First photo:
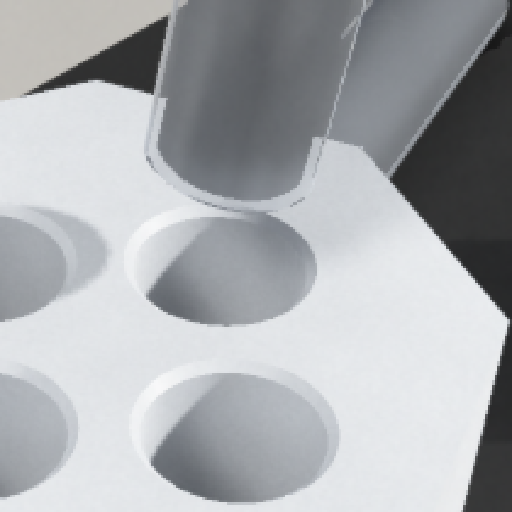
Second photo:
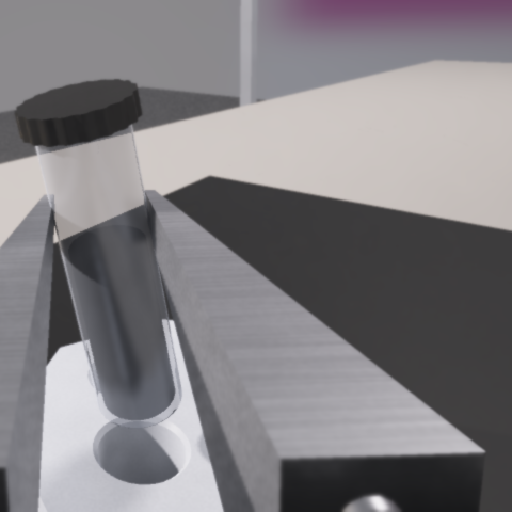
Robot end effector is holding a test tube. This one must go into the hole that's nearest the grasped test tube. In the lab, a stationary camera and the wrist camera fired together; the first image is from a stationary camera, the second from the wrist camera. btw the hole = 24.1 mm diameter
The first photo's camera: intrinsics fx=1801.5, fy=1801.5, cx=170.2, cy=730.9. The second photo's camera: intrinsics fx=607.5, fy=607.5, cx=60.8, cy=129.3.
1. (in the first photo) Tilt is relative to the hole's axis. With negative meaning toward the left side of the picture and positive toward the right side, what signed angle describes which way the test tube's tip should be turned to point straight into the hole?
+8°
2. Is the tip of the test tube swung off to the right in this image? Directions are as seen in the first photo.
No.
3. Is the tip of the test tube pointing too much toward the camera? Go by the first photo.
Yes
